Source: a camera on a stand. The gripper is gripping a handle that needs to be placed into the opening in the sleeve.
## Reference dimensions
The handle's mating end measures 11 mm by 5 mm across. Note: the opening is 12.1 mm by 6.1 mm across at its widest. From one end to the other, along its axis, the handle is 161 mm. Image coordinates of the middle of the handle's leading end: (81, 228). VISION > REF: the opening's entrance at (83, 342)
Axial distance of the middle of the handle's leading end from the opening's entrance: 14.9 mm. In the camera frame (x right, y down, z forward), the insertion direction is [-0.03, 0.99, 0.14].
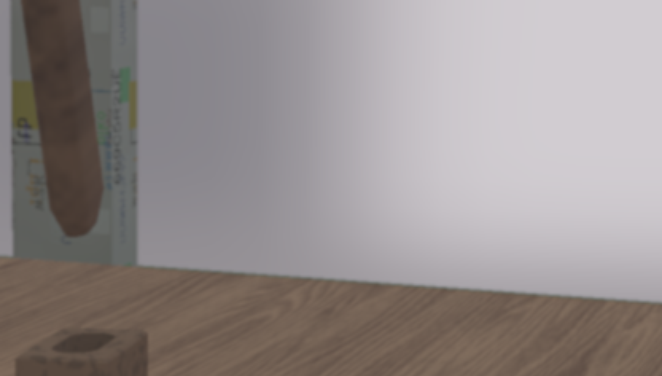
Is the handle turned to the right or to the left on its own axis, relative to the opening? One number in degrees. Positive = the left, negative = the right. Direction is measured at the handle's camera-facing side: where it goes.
-1
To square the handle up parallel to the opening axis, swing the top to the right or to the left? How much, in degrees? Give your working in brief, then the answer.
Bottom at (81, 228)
20 mm back along its center line: (60, 76)
If it were straight, that would be at (80, 71)
The difference has a component of 19.4 px to the left
At about 8.25 px/mm, that's 19.4 / 8.25 = 2.4 mm
Its top leans asin(2.4 / 20) = 7° that way, so its bottom points to the right
Final answer: 7° right
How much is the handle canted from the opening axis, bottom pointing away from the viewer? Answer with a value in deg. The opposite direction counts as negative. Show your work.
If it were straight, the handle would be seen about 81° from end-on
It's seen about 71° from end-on
Its top leans 81 - 71 = 10° toward the viewer, so its bottom points away from the viewer
Final answer: 10
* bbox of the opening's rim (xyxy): [51, 332, 114, 353]
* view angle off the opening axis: 77°
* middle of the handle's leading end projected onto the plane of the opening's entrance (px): (81, 342)
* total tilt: 12°
